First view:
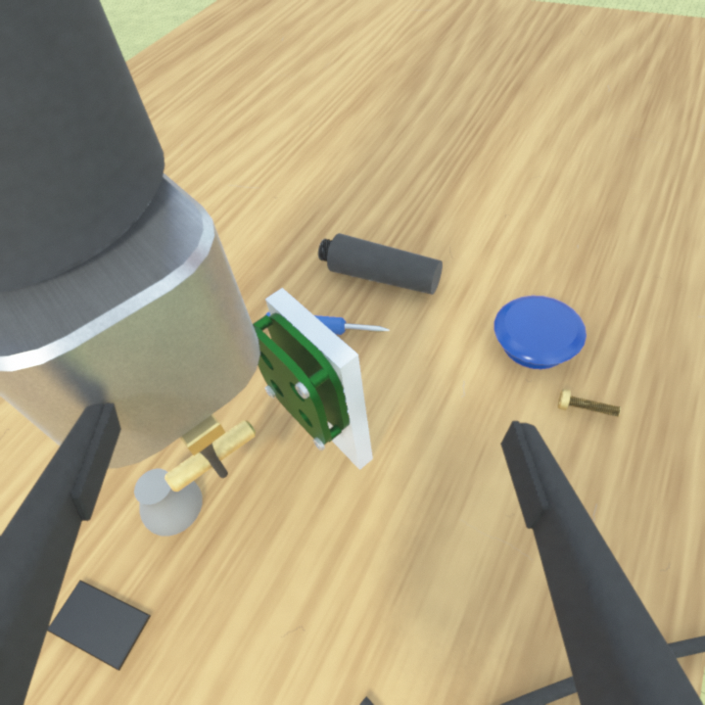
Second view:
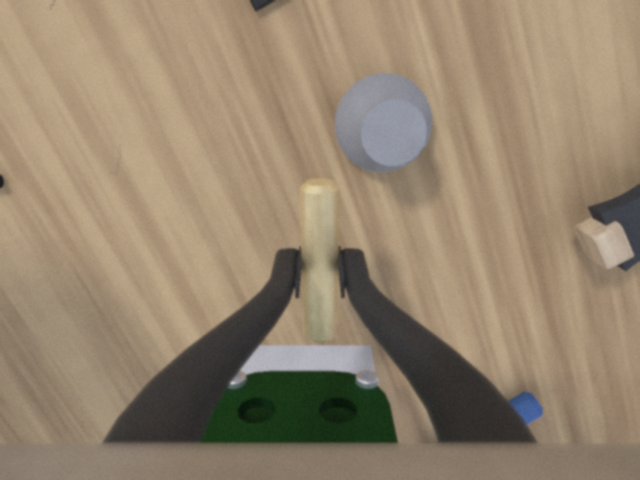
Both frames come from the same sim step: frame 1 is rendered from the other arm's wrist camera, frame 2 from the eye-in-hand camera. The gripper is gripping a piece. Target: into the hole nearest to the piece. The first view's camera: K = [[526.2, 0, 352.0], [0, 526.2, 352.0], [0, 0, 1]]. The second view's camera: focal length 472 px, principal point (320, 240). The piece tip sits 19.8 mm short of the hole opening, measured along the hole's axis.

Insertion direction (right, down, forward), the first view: [0.76, -0.56, 0.33]
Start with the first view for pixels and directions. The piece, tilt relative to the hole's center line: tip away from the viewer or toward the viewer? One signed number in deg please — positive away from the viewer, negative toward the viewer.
2.8
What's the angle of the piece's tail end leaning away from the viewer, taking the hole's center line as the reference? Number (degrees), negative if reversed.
-2.8
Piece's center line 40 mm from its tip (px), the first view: (175, 480)
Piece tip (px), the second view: (320, 335)
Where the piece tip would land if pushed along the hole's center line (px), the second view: (320, 395)
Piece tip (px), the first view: (251, 426)
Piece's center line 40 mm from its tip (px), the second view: (319, 194)
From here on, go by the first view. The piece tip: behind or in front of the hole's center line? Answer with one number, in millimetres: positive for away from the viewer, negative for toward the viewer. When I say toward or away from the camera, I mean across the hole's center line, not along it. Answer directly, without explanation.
2.3
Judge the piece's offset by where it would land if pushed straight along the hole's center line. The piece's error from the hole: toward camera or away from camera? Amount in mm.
Away from camera, 2.3 mm.
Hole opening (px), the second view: (338, 409)
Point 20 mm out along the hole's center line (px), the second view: (339, 346)
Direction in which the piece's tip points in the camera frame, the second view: [0.00, 0.92, 0.39]
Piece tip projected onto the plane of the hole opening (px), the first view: (285, 401)
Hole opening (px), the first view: (277, 388)
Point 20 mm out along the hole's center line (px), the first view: (242, 413)
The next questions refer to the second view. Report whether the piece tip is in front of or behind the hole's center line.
Behind
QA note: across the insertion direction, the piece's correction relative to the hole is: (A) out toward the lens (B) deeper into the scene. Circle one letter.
A
